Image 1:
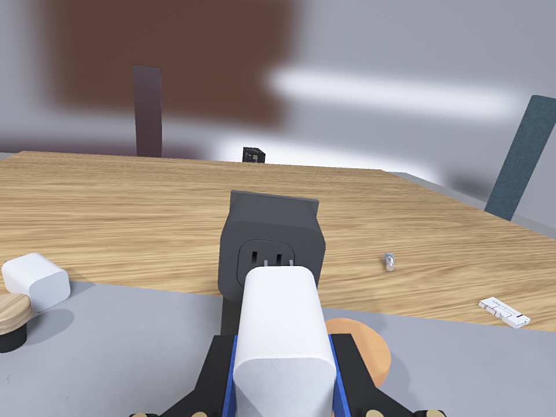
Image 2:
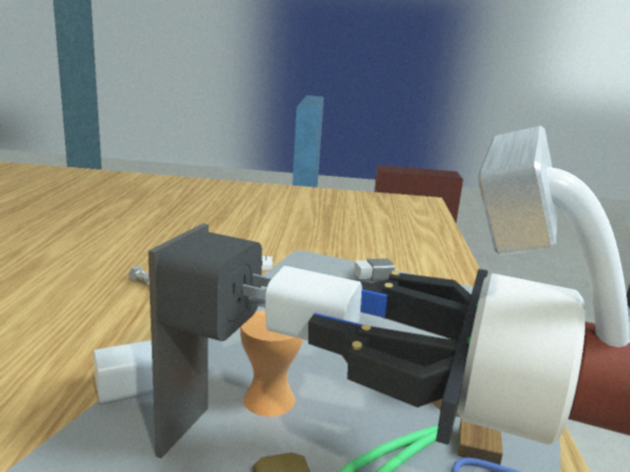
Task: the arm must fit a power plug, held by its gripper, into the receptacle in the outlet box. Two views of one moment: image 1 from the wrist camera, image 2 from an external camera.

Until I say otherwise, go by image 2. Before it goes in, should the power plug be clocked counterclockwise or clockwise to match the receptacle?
clockwise
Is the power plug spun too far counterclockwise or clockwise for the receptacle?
Counterclockwise
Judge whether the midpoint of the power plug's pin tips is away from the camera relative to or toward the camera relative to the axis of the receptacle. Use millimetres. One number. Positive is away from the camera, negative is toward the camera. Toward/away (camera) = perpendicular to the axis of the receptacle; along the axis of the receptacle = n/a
6.9
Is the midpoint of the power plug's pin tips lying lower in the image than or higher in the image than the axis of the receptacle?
Higher
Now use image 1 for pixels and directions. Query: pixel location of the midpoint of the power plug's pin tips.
[278, 273]
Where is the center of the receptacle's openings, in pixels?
[265, 267]
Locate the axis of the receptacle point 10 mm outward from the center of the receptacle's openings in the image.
[265, 278]
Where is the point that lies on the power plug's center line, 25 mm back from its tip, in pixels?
[280, 306]
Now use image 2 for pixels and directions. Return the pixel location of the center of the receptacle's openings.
[239, 292]
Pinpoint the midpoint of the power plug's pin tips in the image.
[248, 291]
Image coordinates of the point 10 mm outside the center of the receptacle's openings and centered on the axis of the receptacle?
[254, 296]
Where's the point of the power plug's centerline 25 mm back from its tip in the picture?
[287, 300]
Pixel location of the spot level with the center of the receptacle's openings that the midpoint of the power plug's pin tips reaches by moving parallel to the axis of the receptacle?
[244, 290]
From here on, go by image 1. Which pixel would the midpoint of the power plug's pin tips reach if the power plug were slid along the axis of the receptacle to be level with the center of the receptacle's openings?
[278, 271]
